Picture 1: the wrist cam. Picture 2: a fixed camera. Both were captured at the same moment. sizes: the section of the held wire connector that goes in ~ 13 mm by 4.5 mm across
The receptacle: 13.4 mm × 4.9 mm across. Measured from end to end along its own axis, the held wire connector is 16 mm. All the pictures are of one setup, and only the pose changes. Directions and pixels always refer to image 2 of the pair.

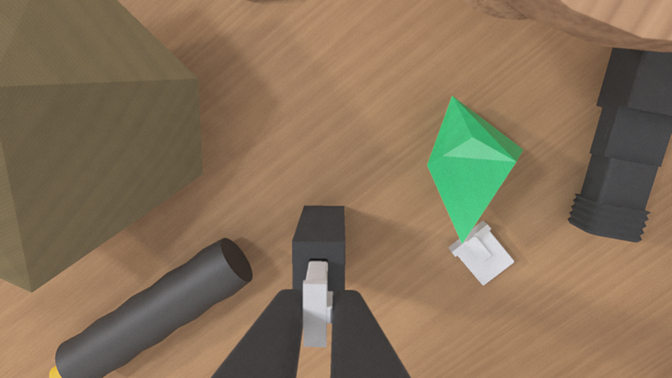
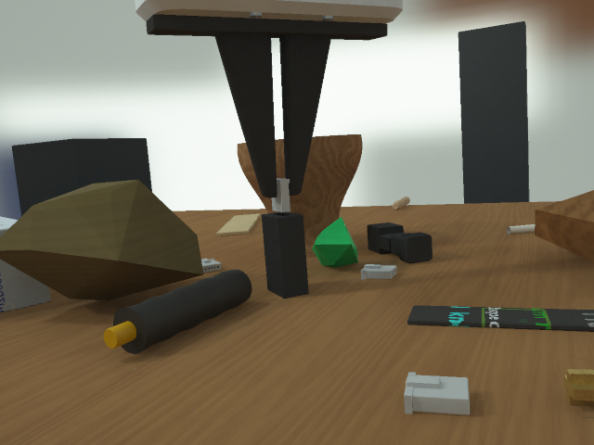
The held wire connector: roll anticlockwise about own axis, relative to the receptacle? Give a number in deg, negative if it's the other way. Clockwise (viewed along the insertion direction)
0

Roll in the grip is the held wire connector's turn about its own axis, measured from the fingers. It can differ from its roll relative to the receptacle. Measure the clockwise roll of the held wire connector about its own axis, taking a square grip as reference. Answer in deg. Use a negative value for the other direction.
0

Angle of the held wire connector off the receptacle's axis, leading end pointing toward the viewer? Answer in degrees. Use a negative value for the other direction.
0

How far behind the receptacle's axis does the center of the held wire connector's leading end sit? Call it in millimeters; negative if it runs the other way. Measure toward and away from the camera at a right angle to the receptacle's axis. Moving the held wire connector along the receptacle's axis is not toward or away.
0.0

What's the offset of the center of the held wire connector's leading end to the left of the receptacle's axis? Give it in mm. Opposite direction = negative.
0.0
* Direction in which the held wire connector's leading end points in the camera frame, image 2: [0.07, 0.99, 0.12]

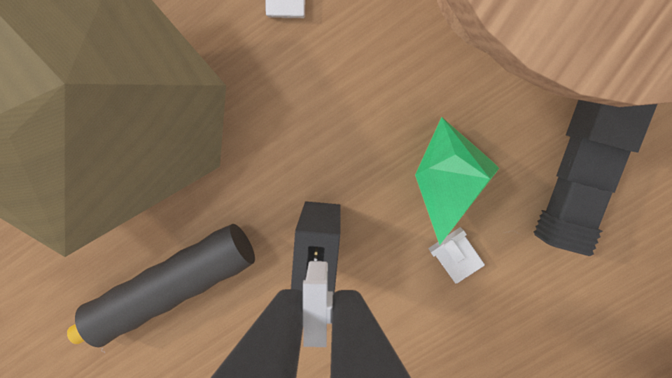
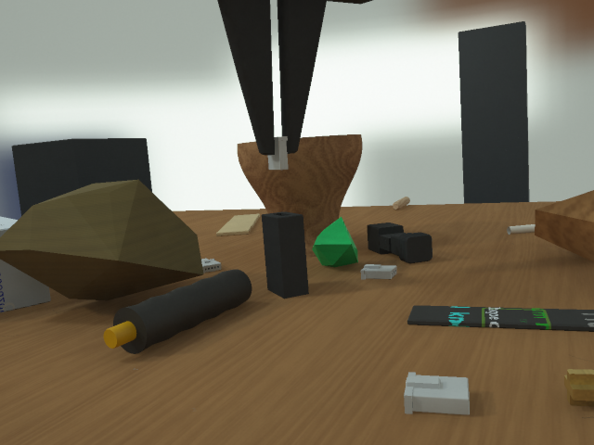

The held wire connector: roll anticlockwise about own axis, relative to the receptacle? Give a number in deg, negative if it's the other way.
+5

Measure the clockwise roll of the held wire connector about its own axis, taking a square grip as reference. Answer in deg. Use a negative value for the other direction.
0

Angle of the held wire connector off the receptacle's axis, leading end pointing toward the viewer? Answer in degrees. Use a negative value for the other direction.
0

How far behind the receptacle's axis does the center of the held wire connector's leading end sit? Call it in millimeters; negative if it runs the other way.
+4.2

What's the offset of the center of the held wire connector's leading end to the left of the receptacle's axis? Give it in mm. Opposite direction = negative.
-0.2
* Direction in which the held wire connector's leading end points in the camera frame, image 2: [0.07, 0.99, 0.12]

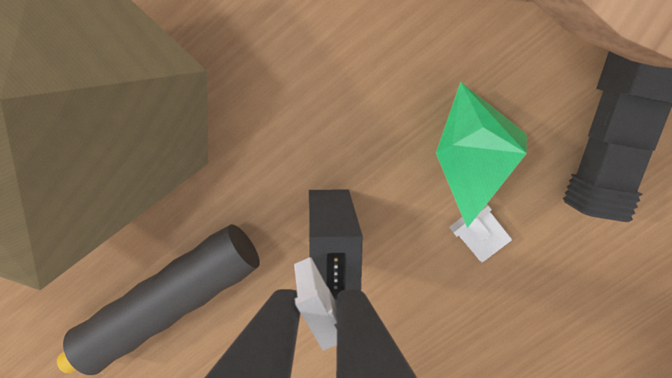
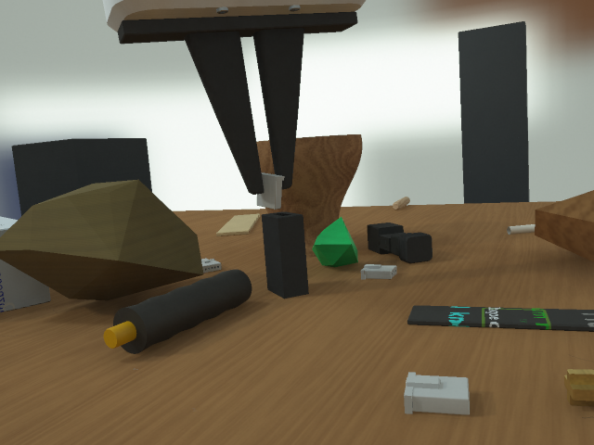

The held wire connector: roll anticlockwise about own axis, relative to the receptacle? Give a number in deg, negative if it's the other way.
+24

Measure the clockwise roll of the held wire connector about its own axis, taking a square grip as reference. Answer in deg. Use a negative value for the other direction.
-23

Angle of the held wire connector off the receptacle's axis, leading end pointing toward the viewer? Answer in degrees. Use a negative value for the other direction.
-5

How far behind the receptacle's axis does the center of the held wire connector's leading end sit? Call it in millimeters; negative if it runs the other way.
-0.8

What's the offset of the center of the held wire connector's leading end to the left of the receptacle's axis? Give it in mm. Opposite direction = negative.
+6.2
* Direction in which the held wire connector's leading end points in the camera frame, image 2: [-0.05, 0.98, 0.20]

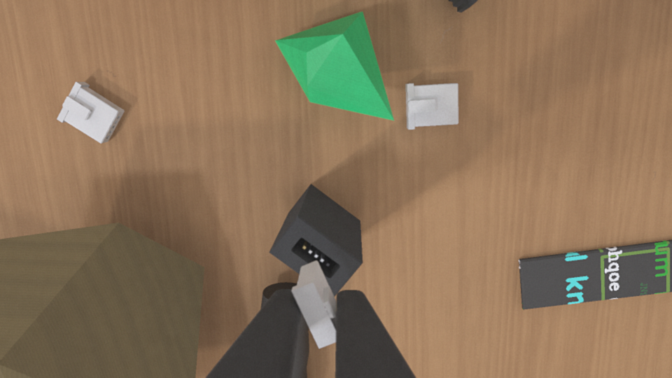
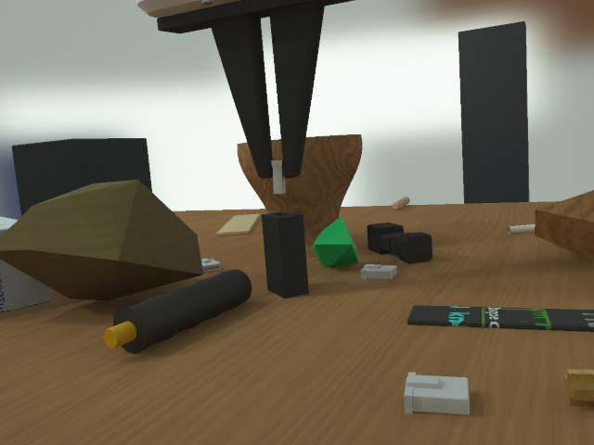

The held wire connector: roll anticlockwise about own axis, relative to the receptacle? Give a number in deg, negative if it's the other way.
-29

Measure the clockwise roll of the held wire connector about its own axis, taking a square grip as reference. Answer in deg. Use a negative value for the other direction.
-24

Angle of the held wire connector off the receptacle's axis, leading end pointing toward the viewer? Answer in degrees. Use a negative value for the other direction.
+1

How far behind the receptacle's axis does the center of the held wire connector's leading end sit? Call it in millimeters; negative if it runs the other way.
-3.6

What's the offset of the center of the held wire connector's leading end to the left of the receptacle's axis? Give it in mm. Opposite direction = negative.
+0.1
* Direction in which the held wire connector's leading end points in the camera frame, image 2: [0.04, 0.99, 0.11]

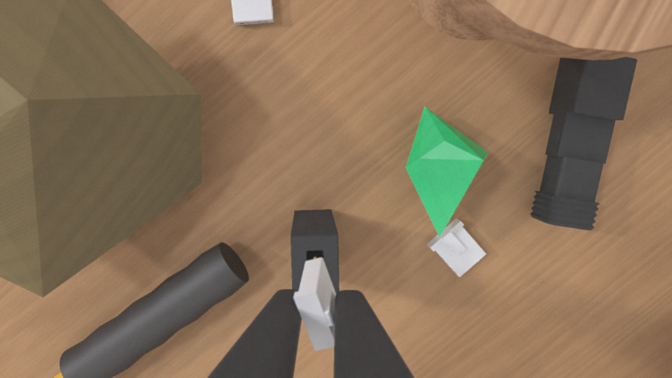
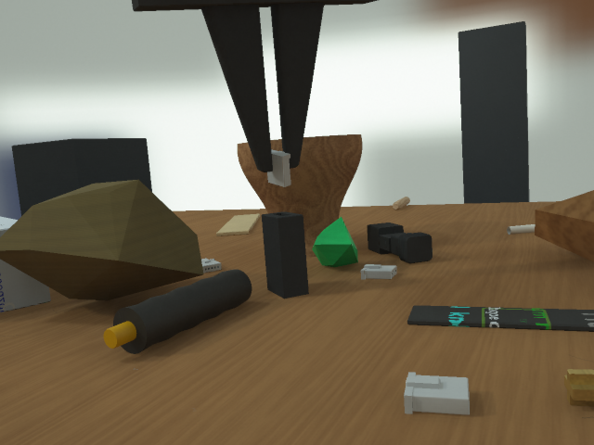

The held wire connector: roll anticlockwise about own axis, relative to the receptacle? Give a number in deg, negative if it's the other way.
+16

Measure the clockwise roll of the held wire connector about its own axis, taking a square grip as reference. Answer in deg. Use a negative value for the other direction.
-18

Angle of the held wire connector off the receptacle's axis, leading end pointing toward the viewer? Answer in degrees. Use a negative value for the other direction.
-16

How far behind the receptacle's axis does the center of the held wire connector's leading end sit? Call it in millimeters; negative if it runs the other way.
+3.4

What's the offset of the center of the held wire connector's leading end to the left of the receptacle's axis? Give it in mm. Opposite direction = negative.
-0.2
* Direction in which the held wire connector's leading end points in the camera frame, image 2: [0.08, 0.92, 0.39]
